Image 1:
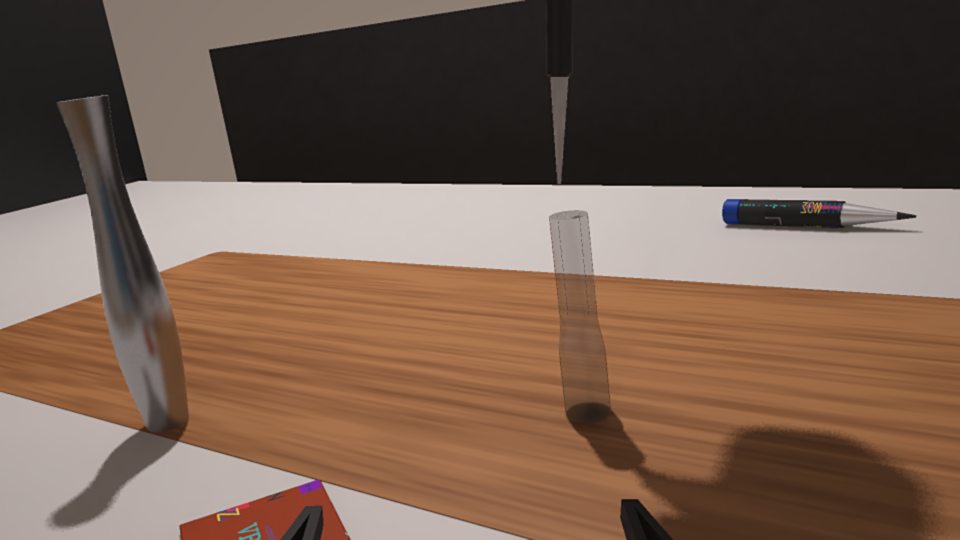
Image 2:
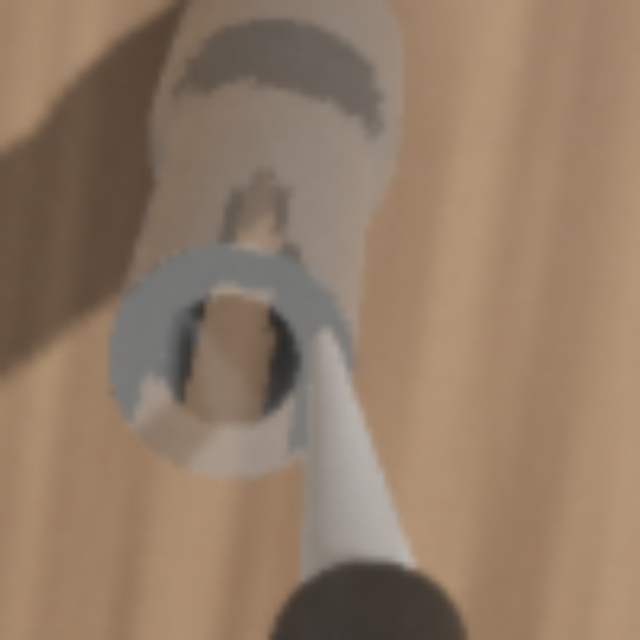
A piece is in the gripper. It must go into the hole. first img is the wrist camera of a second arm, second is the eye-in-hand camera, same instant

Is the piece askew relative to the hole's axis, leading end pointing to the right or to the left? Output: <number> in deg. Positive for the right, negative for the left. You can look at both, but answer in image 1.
-6
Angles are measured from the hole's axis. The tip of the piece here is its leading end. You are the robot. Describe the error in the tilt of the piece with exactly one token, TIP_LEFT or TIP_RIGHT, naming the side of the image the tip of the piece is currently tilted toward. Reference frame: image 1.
TIP_LEFT
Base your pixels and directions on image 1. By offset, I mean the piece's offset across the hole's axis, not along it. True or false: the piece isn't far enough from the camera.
False
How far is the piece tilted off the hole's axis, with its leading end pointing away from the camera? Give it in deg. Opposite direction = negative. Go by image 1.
-3
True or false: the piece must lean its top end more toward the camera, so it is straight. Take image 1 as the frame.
True
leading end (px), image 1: [559, 183]
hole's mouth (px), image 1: [568, 215]
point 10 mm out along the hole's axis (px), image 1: [565, 184]
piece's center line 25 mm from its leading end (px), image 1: [559, 106]
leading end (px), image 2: [322, 339]
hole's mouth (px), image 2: [230, 361]
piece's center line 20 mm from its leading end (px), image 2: [346, 502]
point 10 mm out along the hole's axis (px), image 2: [219, 420]
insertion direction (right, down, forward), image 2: [0.00, -0.24, 0.97]
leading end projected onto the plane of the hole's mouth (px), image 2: [328, 287]
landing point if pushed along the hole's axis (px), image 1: [562, 211]
